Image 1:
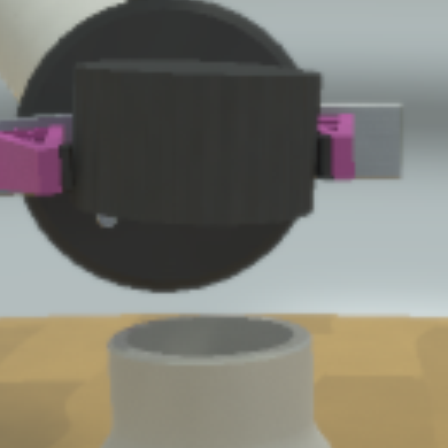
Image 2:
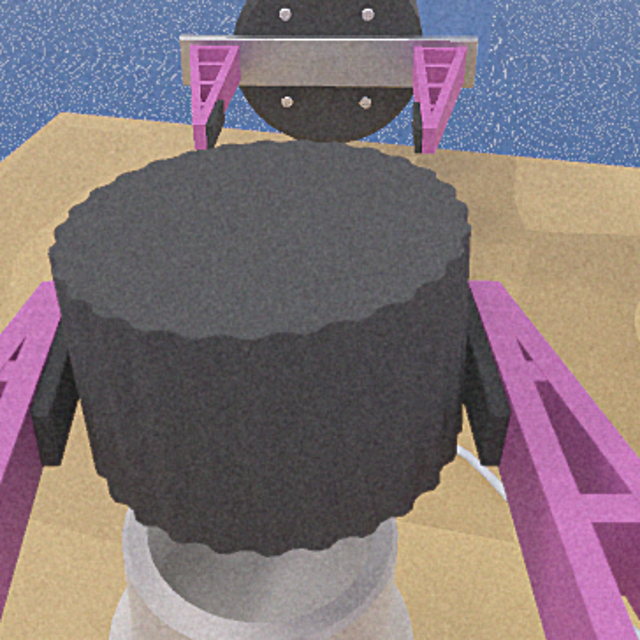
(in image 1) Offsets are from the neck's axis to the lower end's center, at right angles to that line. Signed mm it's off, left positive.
3 mm

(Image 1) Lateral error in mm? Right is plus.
-3 mm

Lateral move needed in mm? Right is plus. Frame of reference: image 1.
3 mm

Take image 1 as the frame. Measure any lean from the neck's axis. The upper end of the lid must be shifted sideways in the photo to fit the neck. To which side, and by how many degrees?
Left, 4°

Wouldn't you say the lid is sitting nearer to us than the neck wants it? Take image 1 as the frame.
No

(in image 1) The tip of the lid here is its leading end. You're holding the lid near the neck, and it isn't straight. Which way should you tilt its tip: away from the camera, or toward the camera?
toward

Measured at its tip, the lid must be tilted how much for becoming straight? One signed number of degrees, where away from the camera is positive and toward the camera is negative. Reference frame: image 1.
-2°
